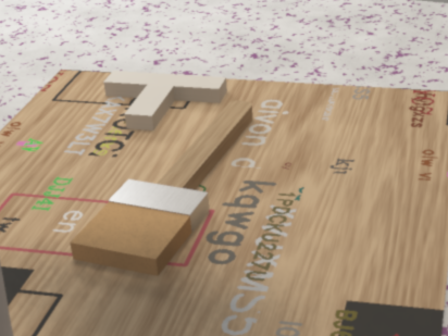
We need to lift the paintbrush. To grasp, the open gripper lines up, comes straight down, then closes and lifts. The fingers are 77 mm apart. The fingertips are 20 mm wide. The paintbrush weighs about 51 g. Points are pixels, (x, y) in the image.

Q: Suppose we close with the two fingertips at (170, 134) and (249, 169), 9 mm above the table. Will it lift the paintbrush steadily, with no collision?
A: Yes
